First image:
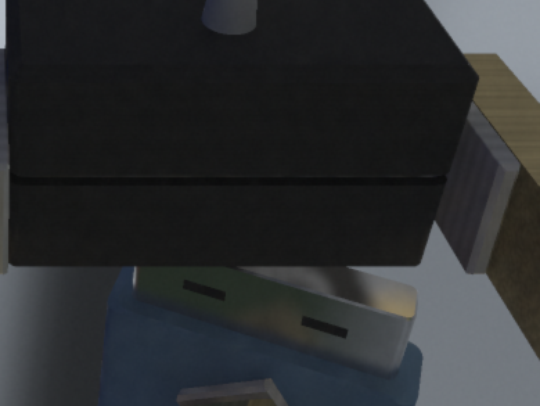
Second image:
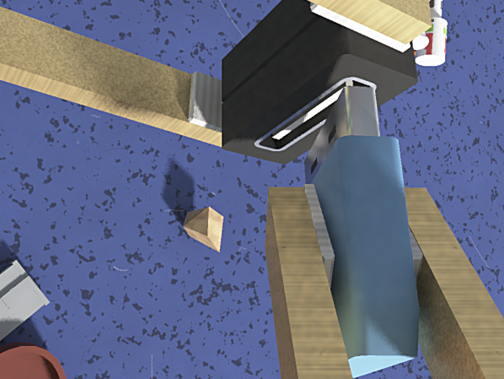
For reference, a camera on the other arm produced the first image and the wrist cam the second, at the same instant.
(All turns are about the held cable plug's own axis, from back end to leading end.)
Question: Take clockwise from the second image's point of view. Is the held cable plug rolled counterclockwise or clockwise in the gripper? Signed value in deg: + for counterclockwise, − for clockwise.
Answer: -4
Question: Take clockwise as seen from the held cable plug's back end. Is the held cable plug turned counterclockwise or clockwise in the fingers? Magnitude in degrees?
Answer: clockwise, 4°
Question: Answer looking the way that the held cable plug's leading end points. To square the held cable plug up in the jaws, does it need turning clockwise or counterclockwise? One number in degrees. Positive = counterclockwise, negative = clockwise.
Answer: 4
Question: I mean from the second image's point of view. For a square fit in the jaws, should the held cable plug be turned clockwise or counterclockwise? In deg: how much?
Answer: counterclockwise, 4°
